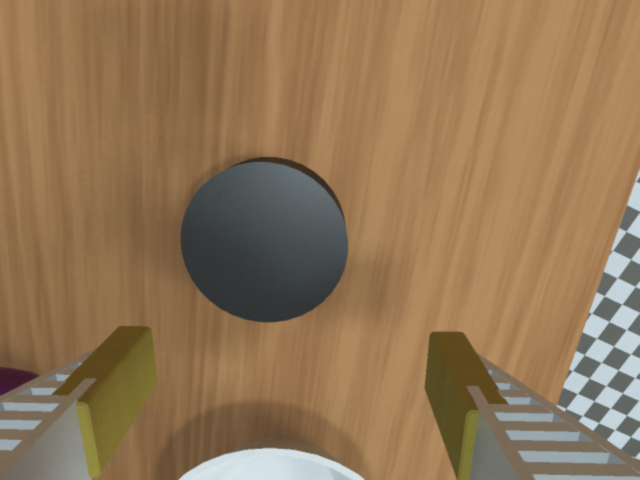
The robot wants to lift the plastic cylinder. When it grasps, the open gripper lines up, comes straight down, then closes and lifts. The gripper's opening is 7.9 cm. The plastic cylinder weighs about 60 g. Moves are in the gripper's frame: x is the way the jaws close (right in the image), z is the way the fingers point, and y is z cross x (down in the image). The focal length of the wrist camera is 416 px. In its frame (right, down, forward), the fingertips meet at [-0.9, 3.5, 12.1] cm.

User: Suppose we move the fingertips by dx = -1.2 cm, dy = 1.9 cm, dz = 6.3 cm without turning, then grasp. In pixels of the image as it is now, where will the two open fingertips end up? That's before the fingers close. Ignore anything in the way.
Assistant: [187, 314] and [363, 317]

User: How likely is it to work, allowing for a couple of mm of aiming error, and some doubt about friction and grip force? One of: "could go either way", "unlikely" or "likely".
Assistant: unlikely
